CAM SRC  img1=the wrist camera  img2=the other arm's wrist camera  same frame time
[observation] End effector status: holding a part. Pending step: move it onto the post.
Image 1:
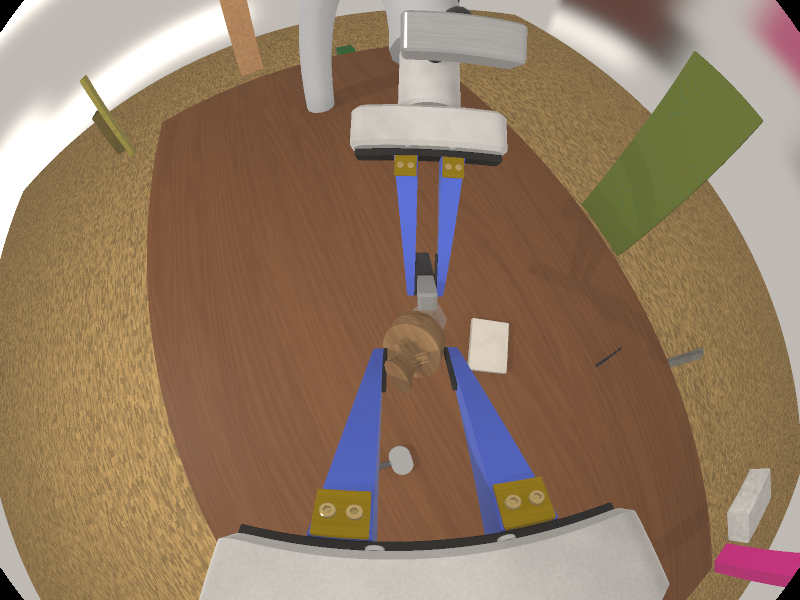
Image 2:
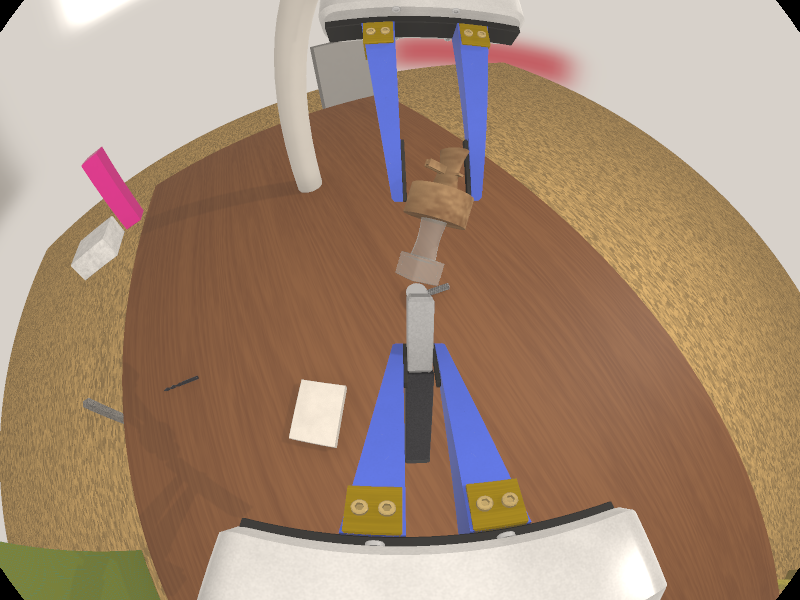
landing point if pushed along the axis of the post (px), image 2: (416, 293)

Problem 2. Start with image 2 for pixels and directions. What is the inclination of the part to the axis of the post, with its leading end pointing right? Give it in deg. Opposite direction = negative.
-16

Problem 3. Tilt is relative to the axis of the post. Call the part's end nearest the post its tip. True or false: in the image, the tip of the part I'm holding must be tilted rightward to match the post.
True
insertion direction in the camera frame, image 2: [0.01, 0.98, 0.22]
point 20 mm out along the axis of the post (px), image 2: (420, 256)
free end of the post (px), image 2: (420, 295)

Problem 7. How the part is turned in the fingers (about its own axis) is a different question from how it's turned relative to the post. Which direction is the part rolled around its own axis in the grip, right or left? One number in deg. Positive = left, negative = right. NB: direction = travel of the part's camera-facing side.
-31
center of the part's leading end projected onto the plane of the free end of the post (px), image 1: (430, 308)

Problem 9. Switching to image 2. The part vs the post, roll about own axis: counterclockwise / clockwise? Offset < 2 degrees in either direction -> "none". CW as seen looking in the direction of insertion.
counterclockwise
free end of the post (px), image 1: (427, 303)
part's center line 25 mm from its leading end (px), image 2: (429, 234)
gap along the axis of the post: 8 mm
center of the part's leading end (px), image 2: (416, 279)

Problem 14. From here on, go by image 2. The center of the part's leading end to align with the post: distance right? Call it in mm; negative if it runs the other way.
2

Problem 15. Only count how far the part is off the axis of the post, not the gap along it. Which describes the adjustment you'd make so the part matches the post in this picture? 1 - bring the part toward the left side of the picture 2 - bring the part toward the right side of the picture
2

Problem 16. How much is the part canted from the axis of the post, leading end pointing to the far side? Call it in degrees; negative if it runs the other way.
-2

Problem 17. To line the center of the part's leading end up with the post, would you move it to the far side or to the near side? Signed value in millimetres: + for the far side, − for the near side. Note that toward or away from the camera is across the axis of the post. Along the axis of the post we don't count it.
-4

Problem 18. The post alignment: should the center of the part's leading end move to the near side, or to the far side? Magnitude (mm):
near side, 4 mm
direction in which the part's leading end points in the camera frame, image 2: [-0.28, 0.94, 0.20]
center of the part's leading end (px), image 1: (430, 313)

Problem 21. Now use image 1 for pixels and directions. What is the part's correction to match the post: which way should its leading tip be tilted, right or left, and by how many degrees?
Left, 16 degrees

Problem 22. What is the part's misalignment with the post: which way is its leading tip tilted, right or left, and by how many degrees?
Right, 16 degrees
